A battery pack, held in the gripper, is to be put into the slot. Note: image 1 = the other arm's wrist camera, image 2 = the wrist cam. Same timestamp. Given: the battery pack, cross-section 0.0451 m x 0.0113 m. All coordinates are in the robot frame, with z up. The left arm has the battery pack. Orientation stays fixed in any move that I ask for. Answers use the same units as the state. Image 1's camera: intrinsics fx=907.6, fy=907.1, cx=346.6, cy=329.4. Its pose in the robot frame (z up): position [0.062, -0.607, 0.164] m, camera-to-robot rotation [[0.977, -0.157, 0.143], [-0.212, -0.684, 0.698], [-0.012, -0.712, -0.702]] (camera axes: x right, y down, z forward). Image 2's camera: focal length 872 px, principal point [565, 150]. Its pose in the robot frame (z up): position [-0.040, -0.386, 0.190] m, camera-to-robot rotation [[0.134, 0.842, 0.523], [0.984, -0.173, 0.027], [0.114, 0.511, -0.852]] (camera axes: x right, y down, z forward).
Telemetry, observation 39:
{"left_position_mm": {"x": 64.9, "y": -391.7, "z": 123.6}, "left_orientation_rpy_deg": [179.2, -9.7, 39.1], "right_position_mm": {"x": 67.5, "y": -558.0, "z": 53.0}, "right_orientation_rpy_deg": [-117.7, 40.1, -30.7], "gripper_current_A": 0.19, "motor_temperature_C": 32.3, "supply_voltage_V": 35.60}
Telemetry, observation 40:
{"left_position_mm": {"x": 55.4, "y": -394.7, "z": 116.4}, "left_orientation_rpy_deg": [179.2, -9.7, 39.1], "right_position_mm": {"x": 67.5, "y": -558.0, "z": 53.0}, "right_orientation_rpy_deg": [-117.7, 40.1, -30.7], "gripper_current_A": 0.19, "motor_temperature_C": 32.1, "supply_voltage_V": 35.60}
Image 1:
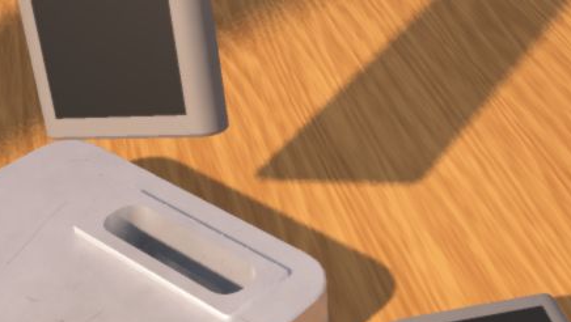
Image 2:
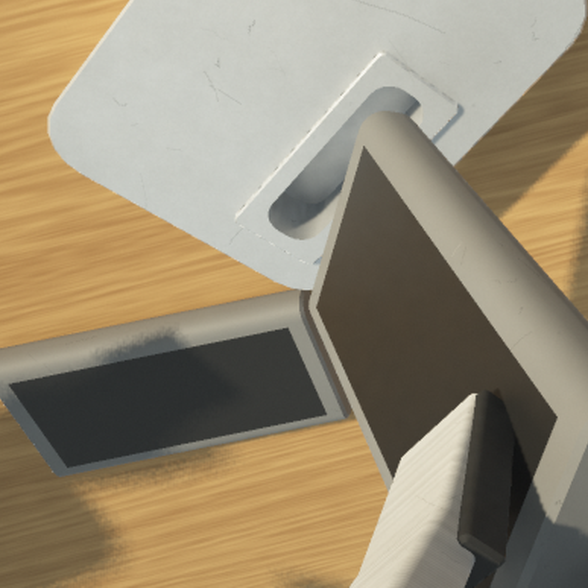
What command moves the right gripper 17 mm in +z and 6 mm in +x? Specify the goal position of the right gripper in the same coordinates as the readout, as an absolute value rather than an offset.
{"x": 73.5, "y": -558.0, "z": 70.0}
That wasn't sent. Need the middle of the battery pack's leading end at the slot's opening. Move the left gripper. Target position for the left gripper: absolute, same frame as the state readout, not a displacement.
{"x": 59.9, "y": -402.0, "z": 88.2}
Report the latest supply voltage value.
35.60 V
